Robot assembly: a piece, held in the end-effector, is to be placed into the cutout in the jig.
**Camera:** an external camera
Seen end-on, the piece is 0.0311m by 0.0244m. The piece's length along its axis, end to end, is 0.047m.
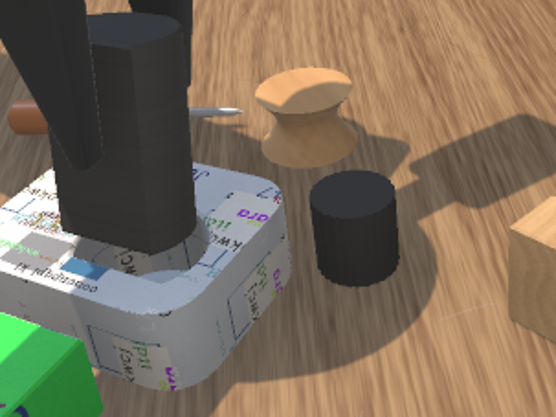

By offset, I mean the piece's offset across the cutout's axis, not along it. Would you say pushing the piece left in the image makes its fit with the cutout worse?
Yes
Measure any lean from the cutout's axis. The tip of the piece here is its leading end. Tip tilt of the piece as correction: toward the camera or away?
As correction, the tip should be tilted 8° away from the camera.
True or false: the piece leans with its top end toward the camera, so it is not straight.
False
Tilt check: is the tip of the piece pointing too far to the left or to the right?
left
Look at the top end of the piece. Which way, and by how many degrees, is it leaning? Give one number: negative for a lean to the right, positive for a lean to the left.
-7°
